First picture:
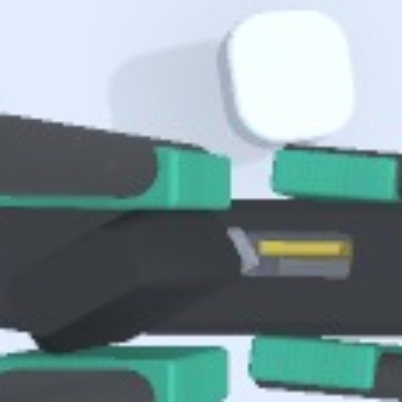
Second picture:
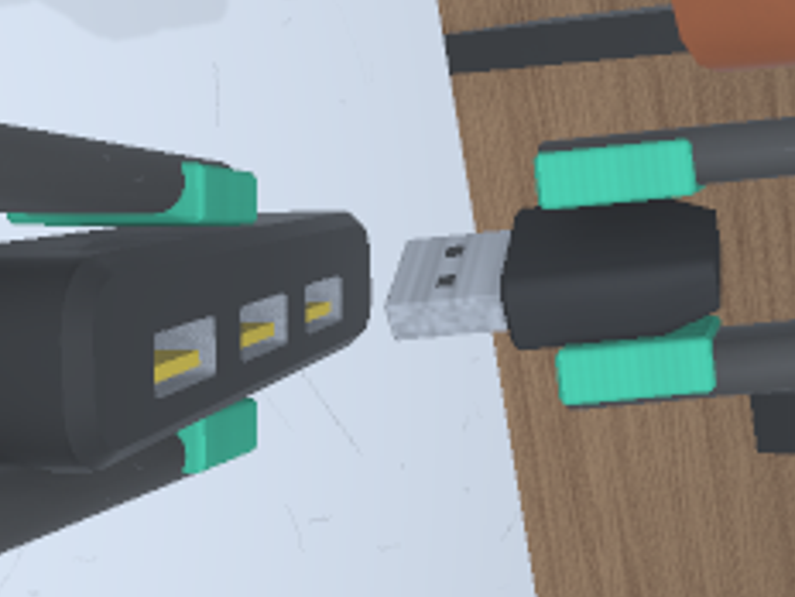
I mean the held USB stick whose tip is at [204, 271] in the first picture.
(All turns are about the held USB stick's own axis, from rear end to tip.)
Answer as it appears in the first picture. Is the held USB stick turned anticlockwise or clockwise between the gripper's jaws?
anticlockwise
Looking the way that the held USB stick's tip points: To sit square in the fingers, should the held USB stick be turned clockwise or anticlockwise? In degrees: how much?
29.7 deg clockwise
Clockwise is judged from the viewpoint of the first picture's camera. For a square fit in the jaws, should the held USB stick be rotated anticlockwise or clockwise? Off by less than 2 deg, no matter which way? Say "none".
clockwise
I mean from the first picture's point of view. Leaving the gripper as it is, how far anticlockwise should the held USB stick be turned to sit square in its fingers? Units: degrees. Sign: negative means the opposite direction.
-29.7
